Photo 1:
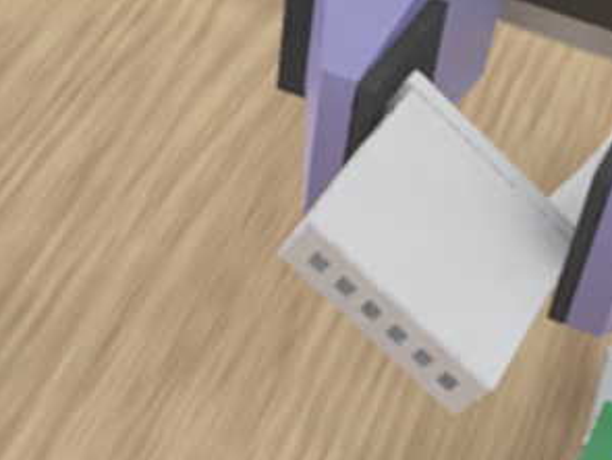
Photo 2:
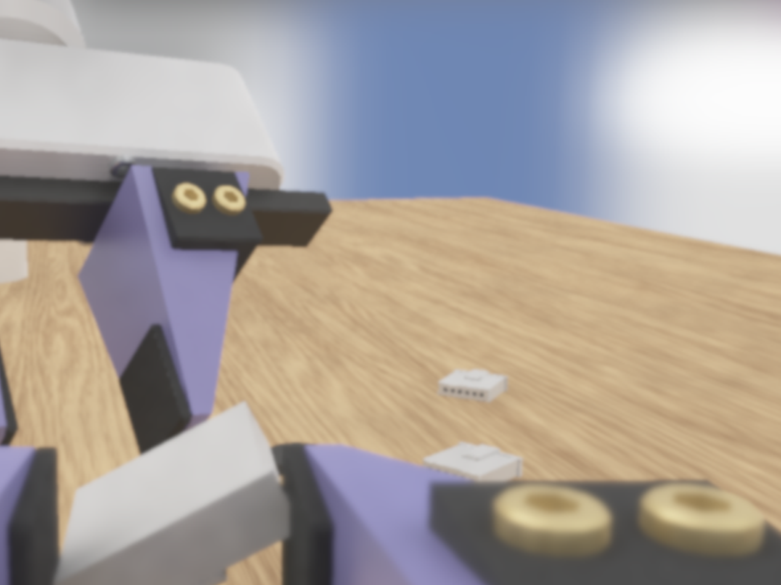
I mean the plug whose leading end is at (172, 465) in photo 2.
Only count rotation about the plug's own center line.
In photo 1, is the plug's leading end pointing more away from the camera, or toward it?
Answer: toward
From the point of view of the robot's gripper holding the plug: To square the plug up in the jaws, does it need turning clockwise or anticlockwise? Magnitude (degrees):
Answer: clockwise, 28 degrees
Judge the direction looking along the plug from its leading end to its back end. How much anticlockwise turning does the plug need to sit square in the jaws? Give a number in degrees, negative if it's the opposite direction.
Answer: +28
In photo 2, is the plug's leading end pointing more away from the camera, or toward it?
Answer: away
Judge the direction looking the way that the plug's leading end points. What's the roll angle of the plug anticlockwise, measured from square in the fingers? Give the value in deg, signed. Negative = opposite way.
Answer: +28
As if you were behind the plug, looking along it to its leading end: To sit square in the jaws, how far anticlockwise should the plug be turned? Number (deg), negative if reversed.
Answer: -28
